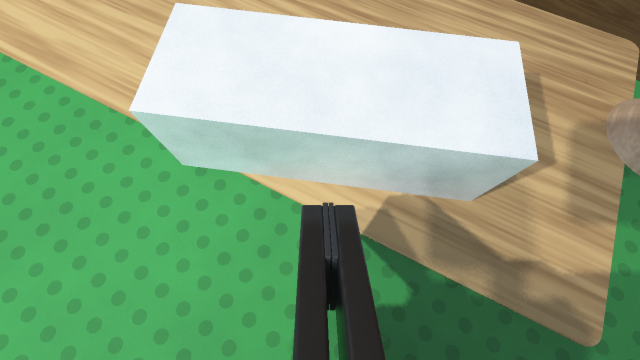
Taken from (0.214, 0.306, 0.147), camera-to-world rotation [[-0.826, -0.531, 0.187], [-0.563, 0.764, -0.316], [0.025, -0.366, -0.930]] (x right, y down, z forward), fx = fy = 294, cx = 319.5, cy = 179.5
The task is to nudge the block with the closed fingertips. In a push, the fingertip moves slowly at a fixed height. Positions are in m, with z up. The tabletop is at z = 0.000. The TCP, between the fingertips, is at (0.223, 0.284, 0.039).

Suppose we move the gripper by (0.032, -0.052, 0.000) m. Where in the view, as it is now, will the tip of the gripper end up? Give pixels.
(333, 92)

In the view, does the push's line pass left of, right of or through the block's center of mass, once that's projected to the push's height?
Through it

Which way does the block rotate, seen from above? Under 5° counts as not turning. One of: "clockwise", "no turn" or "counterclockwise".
no turn
